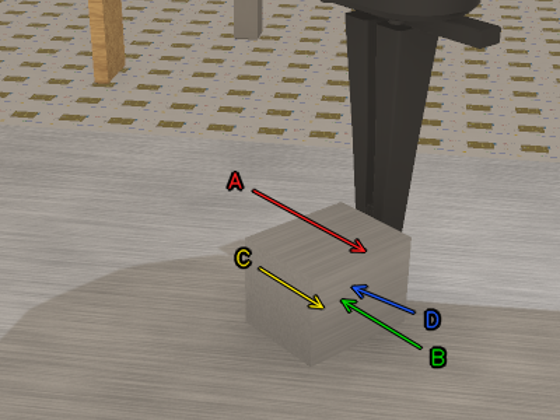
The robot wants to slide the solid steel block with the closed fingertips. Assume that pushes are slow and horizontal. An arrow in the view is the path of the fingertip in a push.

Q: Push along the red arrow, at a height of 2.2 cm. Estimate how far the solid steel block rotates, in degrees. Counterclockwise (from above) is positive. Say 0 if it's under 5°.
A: -34
